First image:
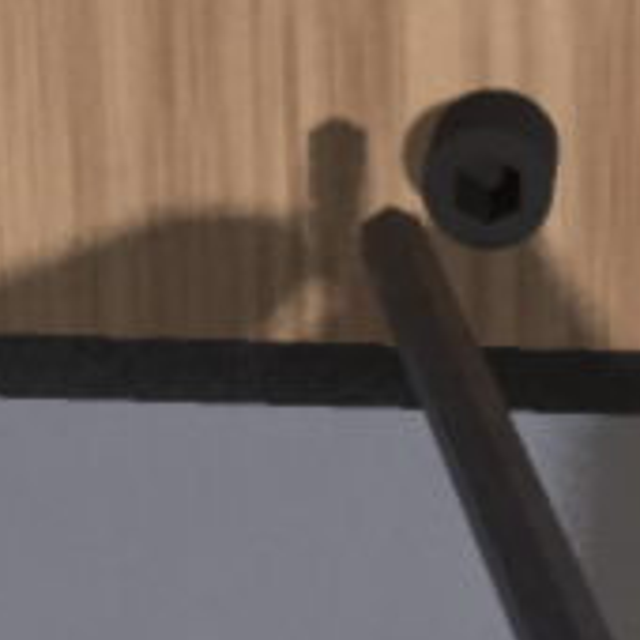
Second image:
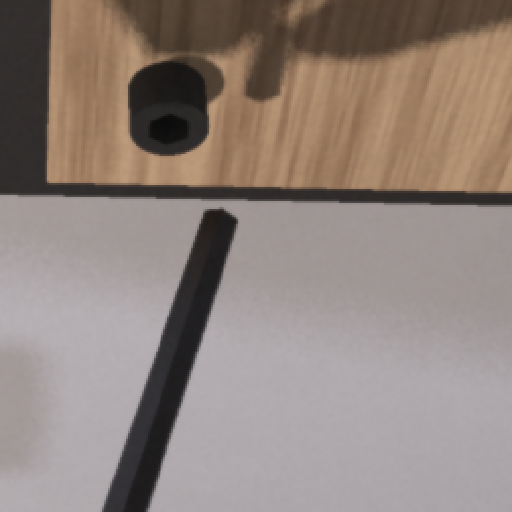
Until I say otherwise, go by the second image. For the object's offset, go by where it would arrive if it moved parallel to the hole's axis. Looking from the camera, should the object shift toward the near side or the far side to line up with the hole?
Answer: Near side

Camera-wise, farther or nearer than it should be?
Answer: Farther

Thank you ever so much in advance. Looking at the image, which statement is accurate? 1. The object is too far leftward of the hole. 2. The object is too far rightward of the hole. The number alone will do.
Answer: 2

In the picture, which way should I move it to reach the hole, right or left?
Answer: left

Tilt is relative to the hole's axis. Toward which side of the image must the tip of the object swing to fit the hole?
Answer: Left

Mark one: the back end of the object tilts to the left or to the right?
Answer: left

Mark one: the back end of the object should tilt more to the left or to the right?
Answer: right
